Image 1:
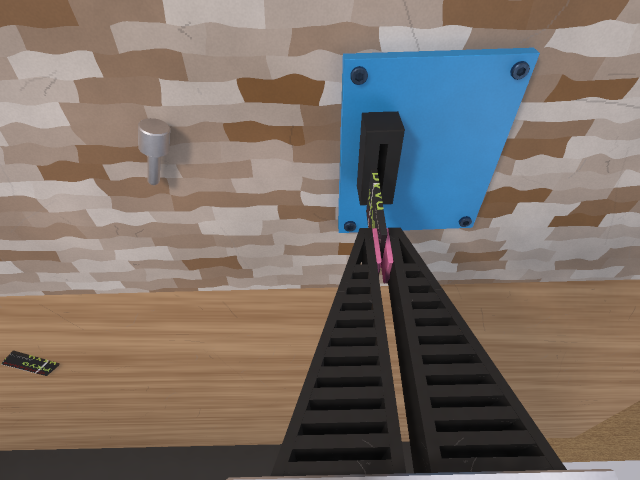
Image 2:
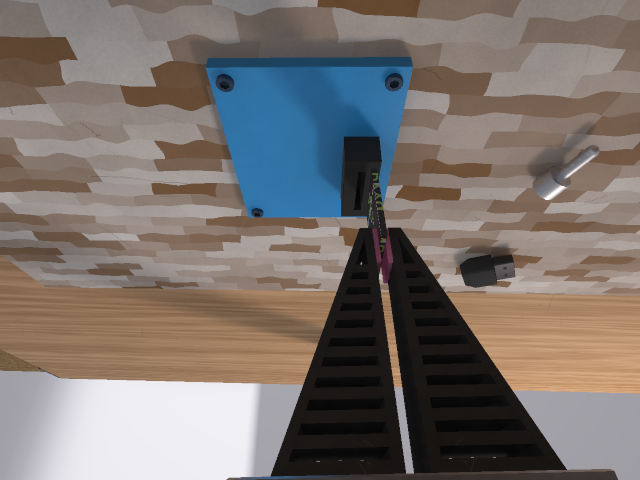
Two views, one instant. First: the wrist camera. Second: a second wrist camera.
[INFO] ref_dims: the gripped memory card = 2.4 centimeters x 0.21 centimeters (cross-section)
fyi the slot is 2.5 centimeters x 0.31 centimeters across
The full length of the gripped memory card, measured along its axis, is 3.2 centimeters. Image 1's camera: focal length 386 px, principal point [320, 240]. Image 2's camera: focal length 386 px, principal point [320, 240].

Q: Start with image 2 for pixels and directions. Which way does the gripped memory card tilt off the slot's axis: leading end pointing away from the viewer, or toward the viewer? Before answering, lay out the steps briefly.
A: If it were straight, the gripped memory card would be seen about 51° from end-on
It's seen about 46° from end-on
Its back end leans 51 - 46 = 5° toward the viewer, so its leading end points away from the viewer
Final answer: away

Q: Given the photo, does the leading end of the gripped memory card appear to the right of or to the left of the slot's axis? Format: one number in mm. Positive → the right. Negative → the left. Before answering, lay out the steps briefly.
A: Leading end at [371, 190], slot at [359, 192]
Gap along the axis ≈ 4.4 mm
Pushed straight in, it lands at [370, 182]
Its miss has a component of 11.4 px to the right
Scale that way ≈ 2.44 px/mm
Offset = 11.4 / 2.44 = 4.7 mm
Final answer: +4.7

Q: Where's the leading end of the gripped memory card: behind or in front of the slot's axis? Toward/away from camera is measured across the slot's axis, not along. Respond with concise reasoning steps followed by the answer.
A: Image 2: leading end at [371, 190], slot at [359, 192]
Image 1: leading end at [371, 190], slot at [380, 171]
Let g be the gap along the axis, d the offset away from image 2's camera, and s the offset to the right in image 2
s ≈ 4.7 mm
In image 2 it looks -0.1 mm out along the axis: 0.78 g + 0.63 d - 0.01 s = -0.1
In image 1 it looks 6.4 mm out along the axis: 0.62 g - 0.78 d - 0.13 s = 6.4
Solving: g = 4.4 mm, d = -5.5 mm
Final answer: in front
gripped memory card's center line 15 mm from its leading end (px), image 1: [375, 219]
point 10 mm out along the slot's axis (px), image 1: [384, 187]
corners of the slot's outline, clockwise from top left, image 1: [379, 144], [388, 143], [381, 195], [374, 195]
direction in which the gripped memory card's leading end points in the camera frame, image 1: [-0.02, -0.79, 0.61]
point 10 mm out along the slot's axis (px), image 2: [360, 211]
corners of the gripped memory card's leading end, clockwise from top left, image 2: [371, 168], [376, 168], [370, 211], [366, 211]
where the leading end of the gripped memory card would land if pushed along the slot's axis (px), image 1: [369, 183]
